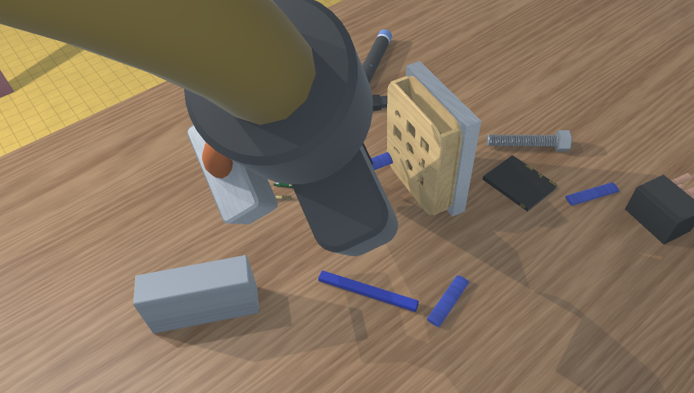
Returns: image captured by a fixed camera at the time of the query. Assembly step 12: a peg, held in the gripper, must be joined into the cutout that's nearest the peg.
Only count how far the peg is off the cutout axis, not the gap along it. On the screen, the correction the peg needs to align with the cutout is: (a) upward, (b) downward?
(a) upward

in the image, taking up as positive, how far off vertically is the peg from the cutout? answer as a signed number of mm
-3 mm
